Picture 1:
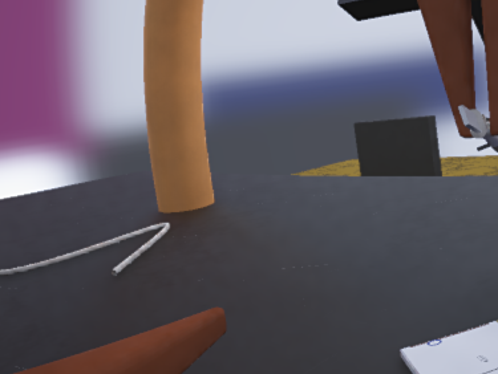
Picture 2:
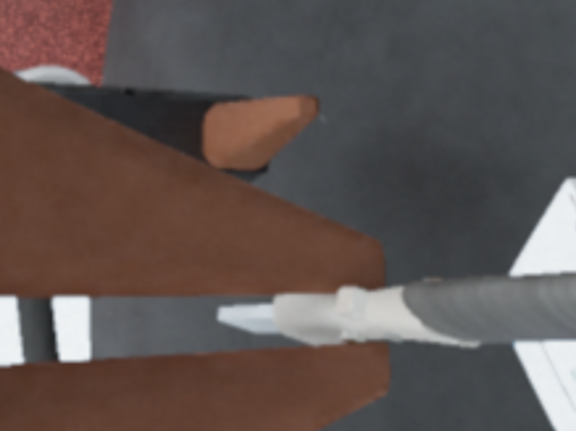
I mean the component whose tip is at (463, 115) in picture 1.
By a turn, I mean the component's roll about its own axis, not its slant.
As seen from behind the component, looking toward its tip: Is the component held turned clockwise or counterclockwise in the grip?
Clockwise
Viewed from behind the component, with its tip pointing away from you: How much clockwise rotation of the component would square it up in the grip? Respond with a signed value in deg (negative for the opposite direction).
-17
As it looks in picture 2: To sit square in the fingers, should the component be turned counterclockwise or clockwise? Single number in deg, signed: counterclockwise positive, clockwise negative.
17
